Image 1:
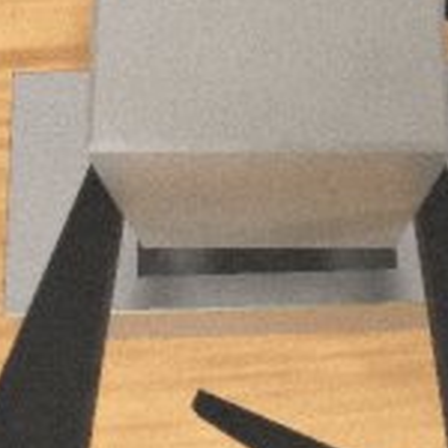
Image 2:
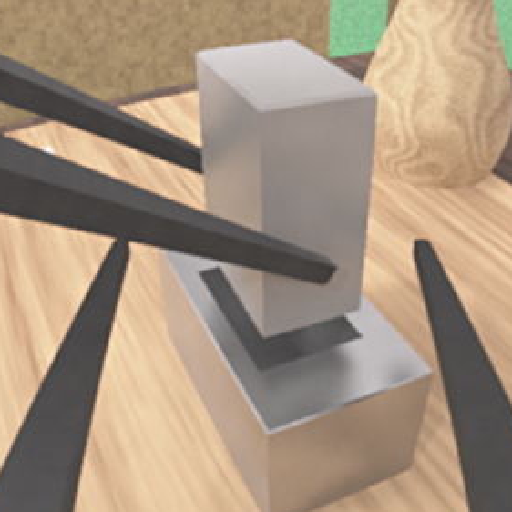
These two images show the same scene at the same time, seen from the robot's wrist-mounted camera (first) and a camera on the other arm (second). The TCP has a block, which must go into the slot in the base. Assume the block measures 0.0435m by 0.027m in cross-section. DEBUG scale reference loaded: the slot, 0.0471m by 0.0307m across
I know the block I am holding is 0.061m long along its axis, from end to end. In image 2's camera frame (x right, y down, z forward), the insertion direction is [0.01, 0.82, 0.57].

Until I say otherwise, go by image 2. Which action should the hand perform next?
It's lined up and straight, so slide it straight in.
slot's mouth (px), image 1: (265, 191)
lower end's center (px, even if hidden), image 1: (268, 174)
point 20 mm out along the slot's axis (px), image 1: (264, 161)
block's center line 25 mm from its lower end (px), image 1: (268, 132)
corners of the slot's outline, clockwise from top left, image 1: (138, 116), (386, 108), (397, 269), (137, 277)
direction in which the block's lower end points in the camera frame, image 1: [0.00, 0.28, 0.96]
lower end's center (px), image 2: (279, 279)
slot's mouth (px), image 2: (275, 302)
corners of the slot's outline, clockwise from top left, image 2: (197, 272), (287, 248), (363, 337), (259, 371)
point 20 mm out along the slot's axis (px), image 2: (274, 244)
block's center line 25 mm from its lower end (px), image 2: (279, 201)
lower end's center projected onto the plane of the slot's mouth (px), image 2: (279, 303)
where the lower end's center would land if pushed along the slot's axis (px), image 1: (268, 186)
